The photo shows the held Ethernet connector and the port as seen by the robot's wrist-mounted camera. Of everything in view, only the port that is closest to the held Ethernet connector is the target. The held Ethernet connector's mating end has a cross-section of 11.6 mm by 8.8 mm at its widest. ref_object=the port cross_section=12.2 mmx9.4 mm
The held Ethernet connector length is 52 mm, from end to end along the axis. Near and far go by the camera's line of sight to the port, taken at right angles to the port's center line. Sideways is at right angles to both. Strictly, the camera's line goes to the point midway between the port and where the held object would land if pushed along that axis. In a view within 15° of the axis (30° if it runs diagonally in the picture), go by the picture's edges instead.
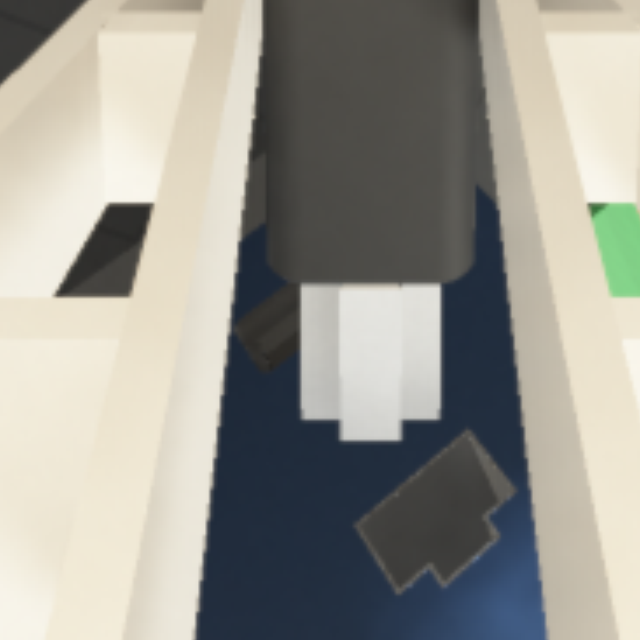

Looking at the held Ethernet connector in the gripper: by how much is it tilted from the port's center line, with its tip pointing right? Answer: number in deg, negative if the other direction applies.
-21
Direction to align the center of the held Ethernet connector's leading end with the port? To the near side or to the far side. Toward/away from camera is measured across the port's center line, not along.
Near side
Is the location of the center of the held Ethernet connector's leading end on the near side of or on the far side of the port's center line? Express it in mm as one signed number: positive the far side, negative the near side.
2.5
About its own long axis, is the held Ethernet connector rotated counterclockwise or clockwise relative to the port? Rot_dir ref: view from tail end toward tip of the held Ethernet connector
Clockwise
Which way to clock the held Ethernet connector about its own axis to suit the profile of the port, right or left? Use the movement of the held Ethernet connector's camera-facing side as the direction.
Right
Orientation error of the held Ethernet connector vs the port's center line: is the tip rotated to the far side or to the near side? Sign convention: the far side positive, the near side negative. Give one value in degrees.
-2
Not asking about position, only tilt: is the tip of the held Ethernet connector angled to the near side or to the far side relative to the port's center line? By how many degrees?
Near side, 2°
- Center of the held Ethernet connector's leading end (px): (370, 391)
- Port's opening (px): (435, 508)
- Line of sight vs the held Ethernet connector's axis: 47°
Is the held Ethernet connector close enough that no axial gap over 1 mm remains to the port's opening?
No
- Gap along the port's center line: 13.2 mm
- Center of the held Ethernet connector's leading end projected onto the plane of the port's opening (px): (417, 488)
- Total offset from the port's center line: 2.6 mm
